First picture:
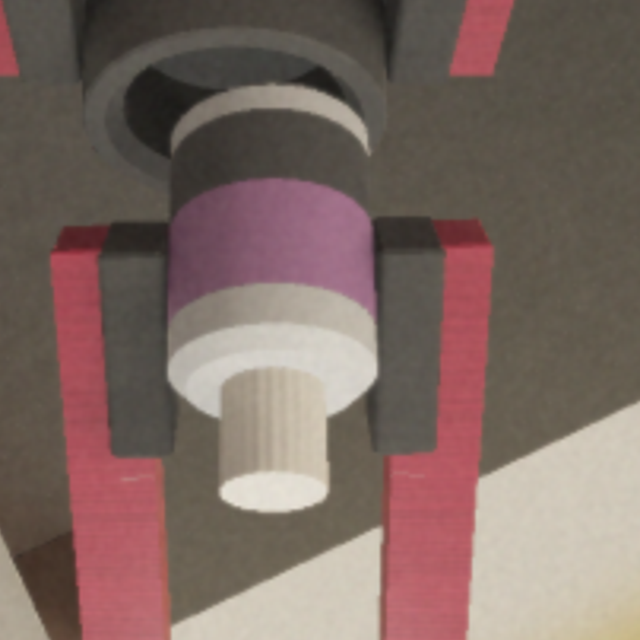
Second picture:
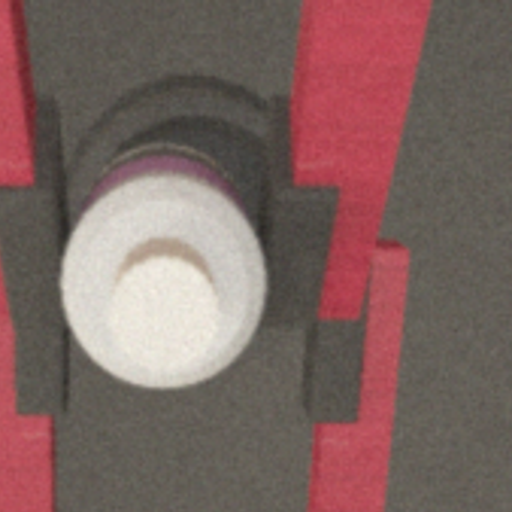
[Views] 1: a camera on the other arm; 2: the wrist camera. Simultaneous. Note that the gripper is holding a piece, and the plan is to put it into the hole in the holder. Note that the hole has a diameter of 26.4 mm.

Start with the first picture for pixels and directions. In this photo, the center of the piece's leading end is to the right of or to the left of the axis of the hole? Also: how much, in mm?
4.1 mm right
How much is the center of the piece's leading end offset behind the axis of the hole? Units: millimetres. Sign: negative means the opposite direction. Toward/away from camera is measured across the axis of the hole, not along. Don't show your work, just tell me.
+0.5
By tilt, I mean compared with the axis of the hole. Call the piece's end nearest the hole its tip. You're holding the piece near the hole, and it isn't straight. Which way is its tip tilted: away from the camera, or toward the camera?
away
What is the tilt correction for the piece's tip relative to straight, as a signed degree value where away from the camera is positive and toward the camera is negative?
-3°
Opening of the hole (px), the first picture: (234, 126)
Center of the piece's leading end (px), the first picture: (269, 133)
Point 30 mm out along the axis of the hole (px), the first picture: (234, 362)
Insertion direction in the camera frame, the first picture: [0.00, -0.96, 0.29]
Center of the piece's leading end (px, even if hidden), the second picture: (163, 236)
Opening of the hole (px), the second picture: (193, 240)
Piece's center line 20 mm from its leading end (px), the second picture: (163, 266)
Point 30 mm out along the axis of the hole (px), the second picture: (200, 274)
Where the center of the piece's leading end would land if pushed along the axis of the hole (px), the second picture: (163, 235)
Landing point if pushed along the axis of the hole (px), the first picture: (269, 128)
